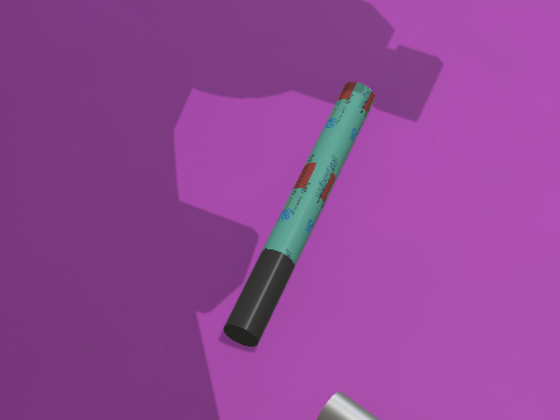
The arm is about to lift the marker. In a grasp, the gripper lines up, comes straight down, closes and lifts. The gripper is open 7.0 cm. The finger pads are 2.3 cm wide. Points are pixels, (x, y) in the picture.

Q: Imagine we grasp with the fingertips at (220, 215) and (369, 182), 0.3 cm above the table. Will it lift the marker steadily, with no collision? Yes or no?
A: Yes
